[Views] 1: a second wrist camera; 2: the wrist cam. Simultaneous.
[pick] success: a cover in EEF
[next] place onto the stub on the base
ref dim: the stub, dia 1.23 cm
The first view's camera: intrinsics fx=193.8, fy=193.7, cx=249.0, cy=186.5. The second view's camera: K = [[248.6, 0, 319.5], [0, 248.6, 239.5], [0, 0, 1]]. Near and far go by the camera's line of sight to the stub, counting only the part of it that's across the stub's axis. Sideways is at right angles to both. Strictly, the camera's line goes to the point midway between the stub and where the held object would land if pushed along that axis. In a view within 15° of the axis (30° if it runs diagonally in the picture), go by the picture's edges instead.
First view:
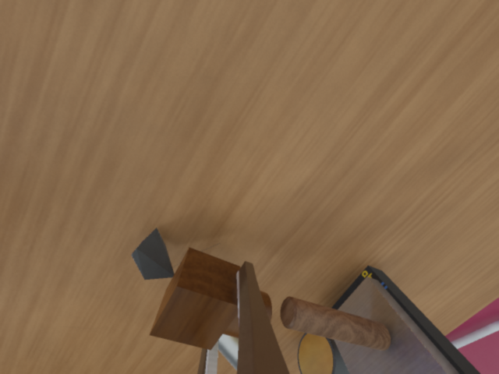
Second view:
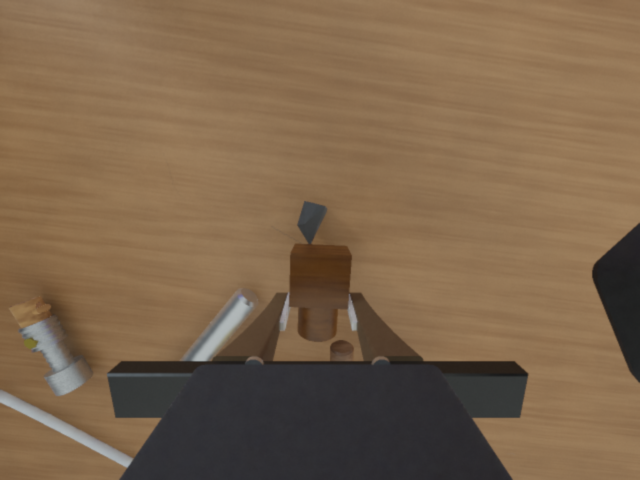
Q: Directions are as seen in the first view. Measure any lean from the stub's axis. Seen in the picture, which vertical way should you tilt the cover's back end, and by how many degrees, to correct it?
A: Down, 3°
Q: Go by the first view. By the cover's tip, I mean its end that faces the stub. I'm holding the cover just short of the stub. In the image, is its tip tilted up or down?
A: Down
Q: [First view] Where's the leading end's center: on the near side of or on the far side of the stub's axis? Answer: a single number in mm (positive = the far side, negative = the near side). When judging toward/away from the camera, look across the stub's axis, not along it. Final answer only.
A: +13.0
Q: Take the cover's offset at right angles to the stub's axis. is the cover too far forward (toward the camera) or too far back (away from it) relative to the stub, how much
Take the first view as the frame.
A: too far back, 13.0 mm
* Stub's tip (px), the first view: (286, 311)
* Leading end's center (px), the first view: (260, 316)
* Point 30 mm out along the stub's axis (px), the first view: (224, 295)
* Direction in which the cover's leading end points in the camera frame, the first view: [0.87, 0.43, 0.25]
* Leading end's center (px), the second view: (317, 330)
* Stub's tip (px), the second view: (341, 346)
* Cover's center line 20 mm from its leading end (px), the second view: (318, 295)
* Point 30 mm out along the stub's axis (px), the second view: (343, 291)
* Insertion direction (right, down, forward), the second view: [0.00, 0.98, 0.21]
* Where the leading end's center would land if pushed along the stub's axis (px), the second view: (317, 340)
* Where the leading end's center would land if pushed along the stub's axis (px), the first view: (270, 318)
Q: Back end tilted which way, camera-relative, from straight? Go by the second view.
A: Away from the camera.
